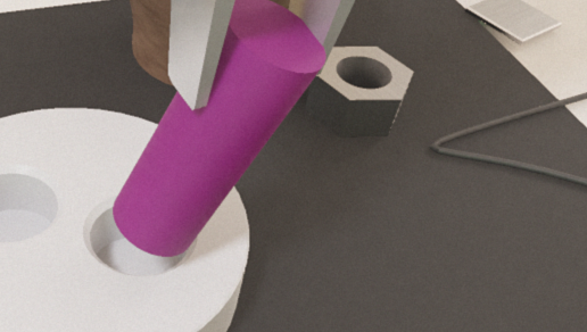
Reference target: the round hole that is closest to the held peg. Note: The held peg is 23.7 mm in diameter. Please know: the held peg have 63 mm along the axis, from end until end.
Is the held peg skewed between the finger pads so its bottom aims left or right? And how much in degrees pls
Left, 17°

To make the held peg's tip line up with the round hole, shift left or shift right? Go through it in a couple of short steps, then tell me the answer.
Bottom at [153, 221], round hole at [140, 232]
Gap along the axis ≈ 11.6 mm
Pushed straight in, it lands at [150, 249]
Its miss has a component of 12.2 px right
Scale that way ≈ 3.55 px/mm
Offset = 12.2 / 3.55 = 3.4 mm
So: Left

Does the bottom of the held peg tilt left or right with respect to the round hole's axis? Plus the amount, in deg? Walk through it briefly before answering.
Bottom at [153, 221]
50 mm back along its center line: [244, 81]
If it were straight, that would be at [168, 62]
The difference has a component of 78.3 px right
At about 4.56 px/mm, that's 78.3 / 4.56 = 17.2 mm
Its upper end leans asin(17.2 / 50) = 20° that way, so its bottom points left
So: Left, 20°

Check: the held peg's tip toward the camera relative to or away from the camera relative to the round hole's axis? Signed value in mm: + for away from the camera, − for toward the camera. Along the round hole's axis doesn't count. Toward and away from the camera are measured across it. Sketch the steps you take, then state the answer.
Bottom at [153, 221], round hole at [140, 232]
Gap along the axis ≈ 11.6 mm
Pushed straight in, it lands at [150, 249]
Its miss has a component of 16.7 px toward the camera
Scale that way ≈ 2.61 px/mm
Offset = 16.7 / 2.61 = 6.4 mm
So: -6.4
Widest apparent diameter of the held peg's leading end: 88 px
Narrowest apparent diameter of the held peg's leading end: 60 px
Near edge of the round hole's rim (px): [136, 270]
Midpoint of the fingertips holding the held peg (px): [243, 80]
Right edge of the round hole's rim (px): [190, 236]
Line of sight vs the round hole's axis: 43°
